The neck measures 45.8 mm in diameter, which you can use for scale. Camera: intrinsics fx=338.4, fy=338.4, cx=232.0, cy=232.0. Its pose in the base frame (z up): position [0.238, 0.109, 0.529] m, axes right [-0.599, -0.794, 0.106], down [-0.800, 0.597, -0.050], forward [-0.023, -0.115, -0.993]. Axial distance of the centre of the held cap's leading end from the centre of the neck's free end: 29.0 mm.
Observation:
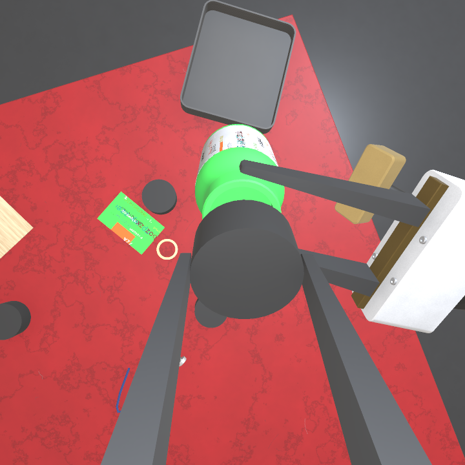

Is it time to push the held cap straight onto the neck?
Yes. It's lined up and straight, so slide it straight on.
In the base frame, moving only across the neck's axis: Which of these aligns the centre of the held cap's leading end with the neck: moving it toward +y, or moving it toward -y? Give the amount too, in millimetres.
-y, 0.1 mm
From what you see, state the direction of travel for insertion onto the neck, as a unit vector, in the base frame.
[0.40, -0.39, -0.83]
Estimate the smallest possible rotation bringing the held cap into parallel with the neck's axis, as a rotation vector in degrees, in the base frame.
[0, 0, 0]
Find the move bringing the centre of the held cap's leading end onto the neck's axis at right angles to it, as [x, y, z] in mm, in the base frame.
[0.0, -0.1, 0.0]
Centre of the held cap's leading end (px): (243, 244)
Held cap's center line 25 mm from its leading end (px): (246, 275)
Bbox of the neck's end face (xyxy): [203, 181, 279, 249]
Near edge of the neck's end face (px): (238, 181)
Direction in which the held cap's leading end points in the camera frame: [-0.02, -0.51, 0.86]
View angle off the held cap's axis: 33°
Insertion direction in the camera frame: [-0.02, -0.51, 0.86]
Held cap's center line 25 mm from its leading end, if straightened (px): (246, 274)
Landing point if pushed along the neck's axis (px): (241, 217)
